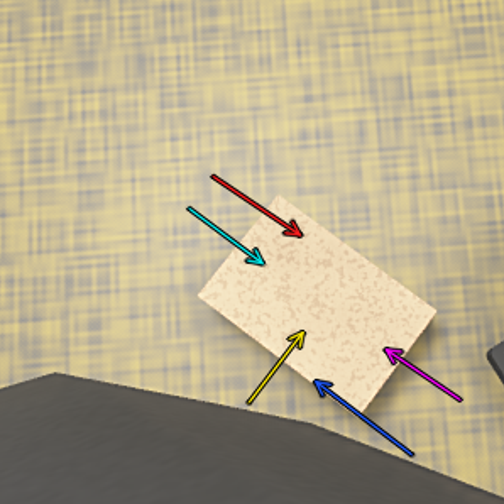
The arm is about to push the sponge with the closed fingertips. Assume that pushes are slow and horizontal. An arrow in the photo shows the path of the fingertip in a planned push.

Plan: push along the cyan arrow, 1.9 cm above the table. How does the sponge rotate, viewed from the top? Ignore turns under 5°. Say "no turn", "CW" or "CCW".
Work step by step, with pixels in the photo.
The push goes from (189, 208) to (262, 263).
In the photo, it goes mostly right.
The center of mass is at (319, 307).
The push's line passes through the center of mass.
Pushing right, through the center of mass, slides it with almost no turn.
Answer: no turn
